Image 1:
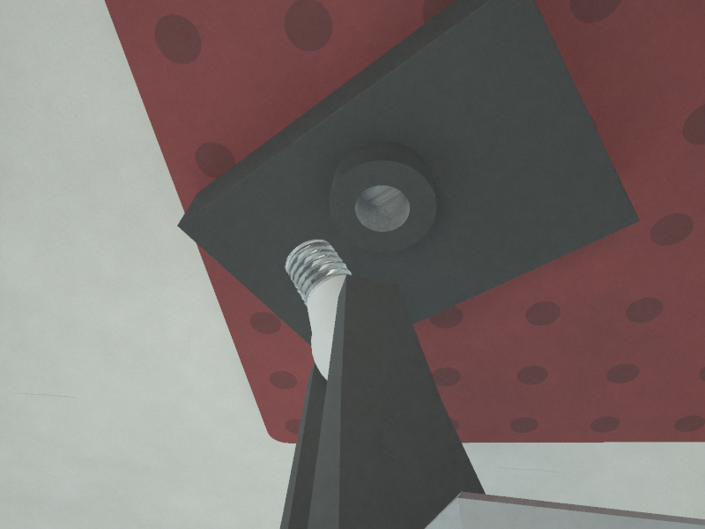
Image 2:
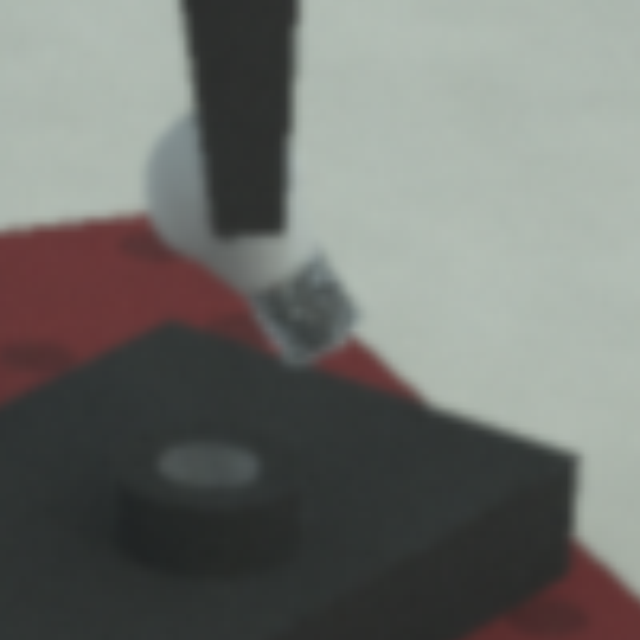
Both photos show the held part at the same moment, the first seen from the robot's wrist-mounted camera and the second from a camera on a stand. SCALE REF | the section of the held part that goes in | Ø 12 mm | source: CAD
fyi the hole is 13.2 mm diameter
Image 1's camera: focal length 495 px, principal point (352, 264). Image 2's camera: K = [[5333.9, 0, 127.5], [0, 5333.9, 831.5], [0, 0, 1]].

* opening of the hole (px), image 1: (382, 209)
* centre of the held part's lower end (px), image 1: (308, 257)
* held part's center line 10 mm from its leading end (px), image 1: (328, 288)
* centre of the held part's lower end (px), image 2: (325, 338)
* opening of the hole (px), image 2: (209, 465)
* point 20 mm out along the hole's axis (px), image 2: (216, 323)
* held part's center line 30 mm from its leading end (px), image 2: (202, 153)
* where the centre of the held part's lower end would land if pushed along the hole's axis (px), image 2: (318, 441)
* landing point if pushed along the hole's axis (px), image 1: (316, 221)
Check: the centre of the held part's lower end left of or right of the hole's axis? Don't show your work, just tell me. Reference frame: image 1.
left
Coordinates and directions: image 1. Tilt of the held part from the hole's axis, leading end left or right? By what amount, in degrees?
left, 34 deg
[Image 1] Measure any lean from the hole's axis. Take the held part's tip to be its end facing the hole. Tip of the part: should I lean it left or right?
Right.
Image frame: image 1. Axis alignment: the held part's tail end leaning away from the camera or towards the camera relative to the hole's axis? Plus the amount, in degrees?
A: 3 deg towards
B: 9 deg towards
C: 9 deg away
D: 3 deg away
C
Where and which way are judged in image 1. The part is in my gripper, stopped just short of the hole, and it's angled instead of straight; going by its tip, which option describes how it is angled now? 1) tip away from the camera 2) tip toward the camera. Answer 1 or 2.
2
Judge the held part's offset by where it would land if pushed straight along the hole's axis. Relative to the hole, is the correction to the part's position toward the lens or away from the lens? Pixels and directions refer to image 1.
Toward the lens
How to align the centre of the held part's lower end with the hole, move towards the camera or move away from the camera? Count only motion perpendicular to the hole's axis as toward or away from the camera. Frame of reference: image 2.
towards
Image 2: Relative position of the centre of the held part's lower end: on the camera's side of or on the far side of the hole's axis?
far side
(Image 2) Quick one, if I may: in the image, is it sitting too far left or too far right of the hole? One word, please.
right
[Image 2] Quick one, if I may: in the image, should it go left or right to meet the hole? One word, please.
left
